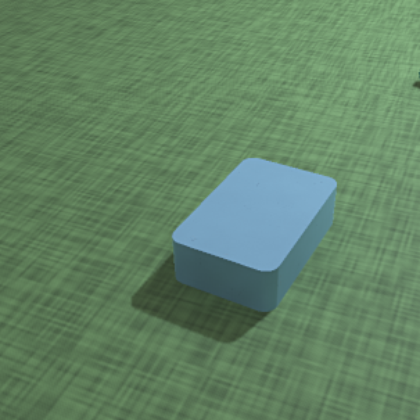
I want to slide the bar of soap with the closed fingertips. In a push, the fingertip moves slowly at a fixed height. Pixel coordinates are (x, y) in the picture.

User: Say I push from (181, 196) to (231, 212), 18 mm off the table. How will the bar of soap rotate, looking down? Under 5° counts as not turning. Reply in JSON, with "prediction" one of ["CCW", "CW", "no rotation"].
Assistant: {"prediction": "no rotation"}
